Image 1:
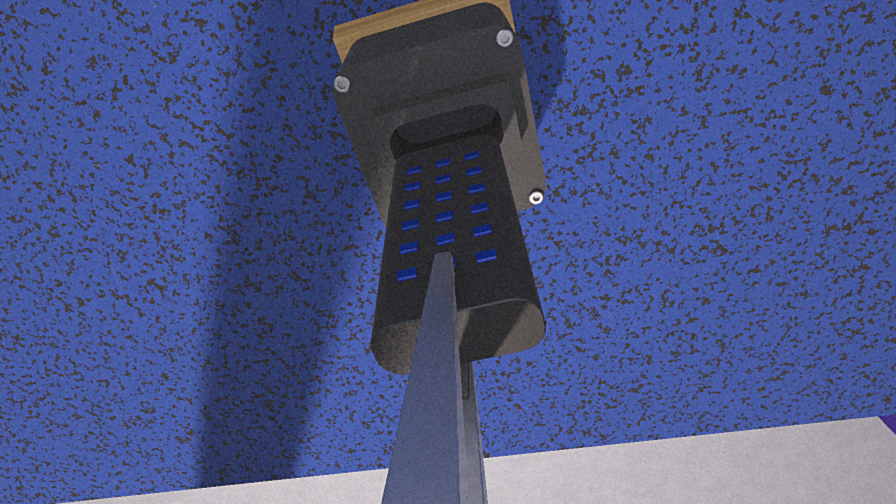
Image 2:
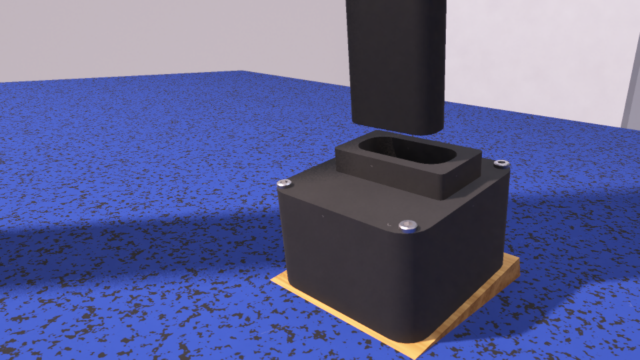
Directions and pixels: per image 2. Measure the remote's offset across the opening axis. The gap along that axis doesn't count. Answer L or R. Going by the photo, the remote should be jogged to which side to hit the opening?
R

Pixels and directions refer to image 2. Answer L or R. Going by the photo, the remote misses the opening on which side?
L

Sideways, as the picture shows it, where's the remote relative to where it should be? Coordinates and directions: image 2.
Too far left

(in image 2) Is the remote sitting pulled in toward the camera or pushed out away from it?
Pulled in toward the camera, 3.3 mm.

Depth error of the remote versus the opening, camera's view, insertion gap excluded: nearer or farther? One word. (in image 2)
nearer

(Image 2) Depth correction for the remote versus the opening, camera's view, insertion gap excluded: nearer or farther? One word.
farther
